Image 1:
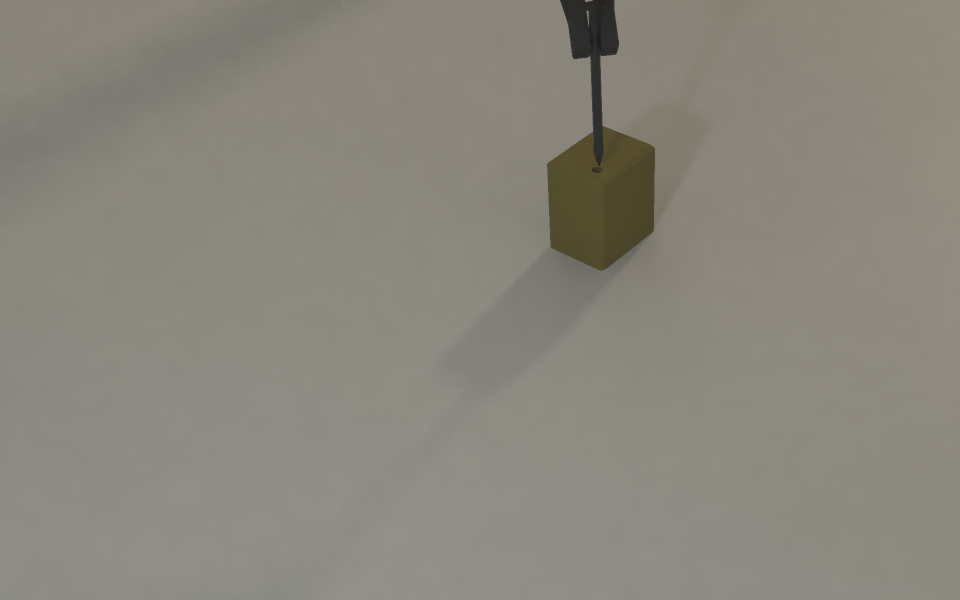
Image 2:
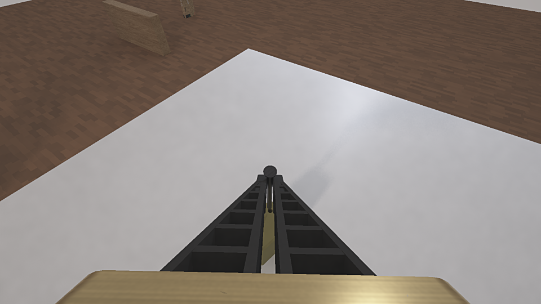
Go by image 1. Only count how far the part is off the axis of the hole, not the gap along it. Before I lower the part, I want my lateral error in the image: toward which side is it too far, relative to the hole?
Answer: The right.
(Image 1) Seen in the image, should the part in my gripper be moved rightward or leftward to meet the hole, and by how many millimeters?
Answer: Leftward, 1 mm
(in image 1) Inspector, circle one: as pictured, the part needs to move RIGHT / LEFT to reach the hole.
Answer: Left
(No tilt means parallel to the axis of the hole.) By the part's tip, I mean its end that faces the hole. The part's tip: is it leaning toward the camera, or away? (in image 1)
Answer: toward
